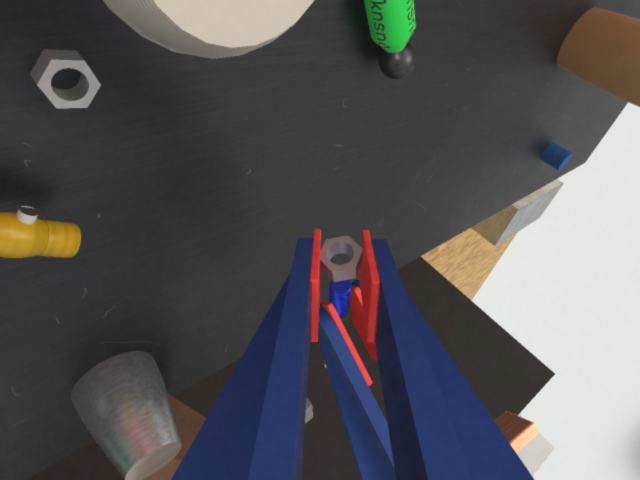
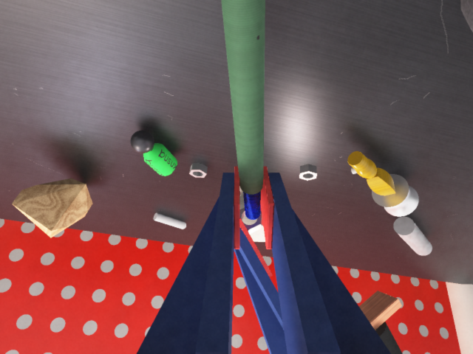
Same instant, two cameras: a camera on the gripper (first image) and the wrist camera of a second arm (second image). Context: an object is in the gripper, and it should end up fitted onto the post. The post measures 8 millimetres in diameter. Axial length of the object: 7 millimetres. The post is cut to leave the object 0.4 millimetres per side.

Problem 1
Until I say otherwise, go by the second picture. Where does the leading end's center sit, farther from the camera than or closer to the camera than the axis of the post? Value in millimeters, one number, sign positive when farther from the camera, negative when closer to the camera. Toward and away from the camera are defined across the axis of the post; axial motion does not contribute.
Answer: 2.8
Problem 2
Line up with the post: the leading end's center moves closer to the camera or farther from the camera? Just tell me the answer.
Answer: closer
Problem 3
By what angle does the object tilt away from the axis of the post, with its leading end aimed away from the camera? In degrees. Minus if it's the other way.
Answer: -8.0
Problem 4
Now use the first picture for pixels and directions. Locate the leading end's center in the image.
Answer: [341, 264]
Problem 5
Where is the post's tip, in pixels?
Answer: [340, 284]
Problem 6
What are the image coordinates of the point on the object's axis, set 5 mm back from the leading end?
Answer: [340, 256]
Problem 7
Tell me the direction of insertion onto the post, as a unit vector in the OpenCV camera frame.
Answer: [0.00, 0.49, 0.87]
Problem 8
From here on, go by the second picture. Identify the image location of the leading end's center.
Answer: [249, 217]
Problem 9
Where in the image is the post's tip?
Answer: [252, 213]
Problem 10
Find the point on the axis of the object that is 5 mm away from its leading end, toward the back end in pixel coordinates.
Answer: [250, 220]
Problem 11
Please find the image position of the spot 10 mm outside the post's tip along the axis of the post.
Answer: [253, 222]
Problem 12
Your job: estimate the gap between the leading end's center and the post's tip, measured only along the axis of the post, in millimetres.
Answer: 9.3
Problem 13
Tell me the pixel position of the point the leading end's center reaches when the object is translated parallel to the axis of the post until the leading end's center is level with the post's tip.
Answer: [248, 208]
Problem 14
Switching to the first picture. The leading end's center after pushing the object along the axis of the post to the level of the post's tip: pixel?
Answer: [340, 275]
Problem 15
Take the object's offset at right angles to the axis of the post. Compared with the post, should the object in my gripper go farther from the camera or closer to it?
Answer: It should go closer to the camera.
